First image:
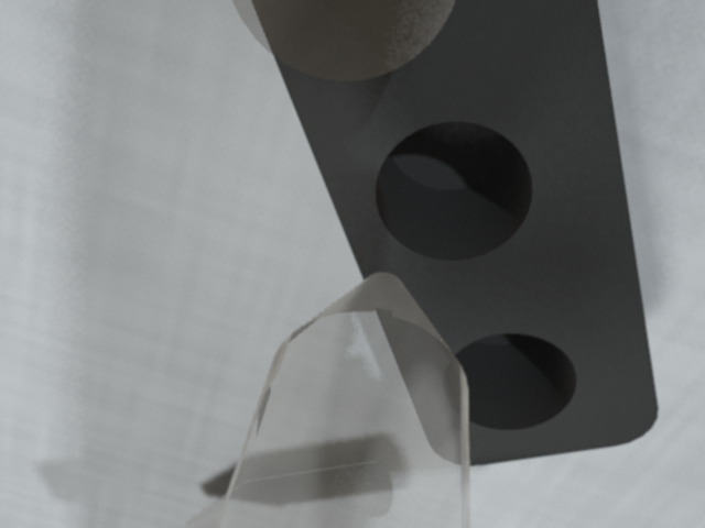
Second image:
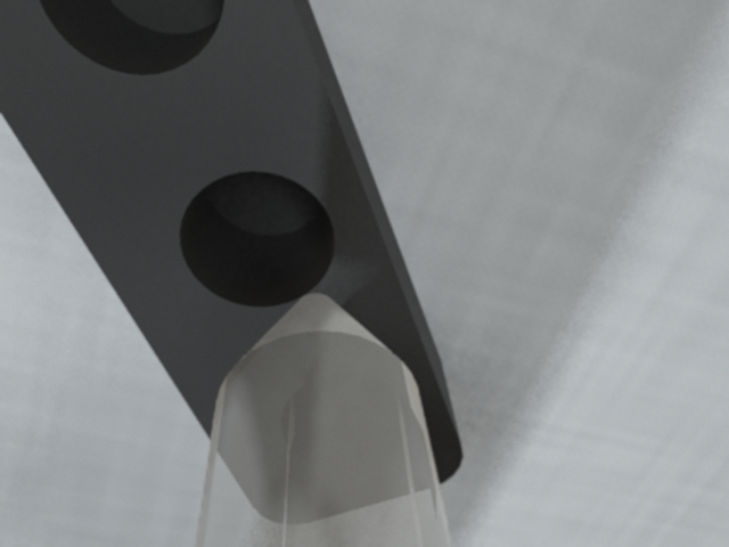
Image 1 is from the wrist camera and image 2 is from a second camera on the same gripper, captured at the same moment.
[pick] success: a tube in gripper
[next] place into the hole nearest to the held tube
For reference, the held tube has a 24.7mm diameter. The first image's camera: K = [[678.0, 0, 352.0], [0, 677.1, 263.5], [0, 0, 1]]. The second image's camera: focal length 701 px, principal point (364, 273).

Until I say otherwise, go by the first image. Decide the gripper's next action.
Shift the tube 10.7 mm right and 2.4 mm closer to the camera. Then push it straight in.

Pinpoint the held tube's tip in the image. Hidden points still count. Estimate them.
(383, 289)

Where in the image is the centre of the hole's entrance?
(452, 195)

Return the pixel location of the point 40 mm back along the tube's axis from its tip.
(347, 513)

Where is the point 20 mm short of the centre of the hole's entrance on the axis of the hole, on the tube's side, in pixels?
(455, 254)

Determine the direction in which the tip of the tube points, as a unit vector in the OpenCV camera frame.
[0.13, -0.54, 0.83]

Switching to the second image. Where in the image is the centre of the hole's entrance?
(258, 243)

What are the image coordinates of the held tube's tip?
(315, 310)

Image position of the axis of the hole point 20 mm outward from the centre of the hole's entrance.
(248, 303)

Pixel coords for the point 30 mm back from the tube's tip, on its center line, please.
(321, 461)

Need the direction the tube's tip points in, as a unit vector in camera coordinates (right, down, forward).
[-0.08, -0.52, 0.85]

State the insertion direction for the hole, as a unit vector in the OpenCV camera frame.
[-0.06, -0.51, 0.86]

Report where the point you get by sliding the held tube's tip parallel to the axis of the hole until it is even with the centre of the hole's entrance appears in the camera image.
(316, 228)

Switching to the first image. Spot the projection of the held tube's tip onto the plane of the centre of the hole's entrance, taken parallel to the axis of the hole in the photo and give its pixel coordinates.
(393, 205)
